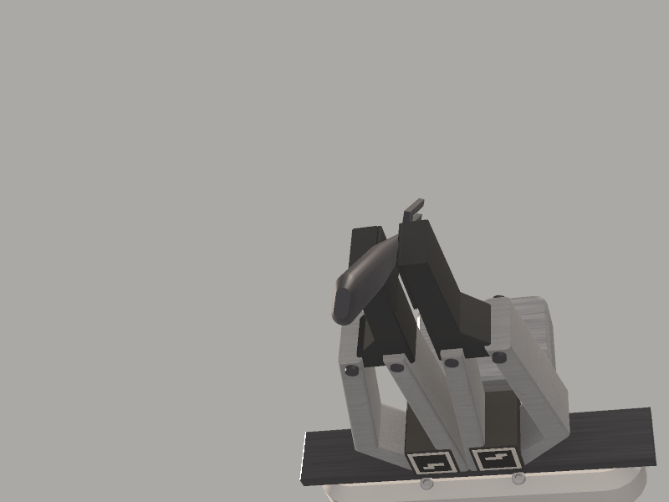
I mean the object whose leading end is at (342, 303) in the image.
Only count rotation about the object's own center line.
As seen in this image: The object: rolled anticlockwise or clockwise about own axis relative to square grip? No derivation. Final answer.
clockwise
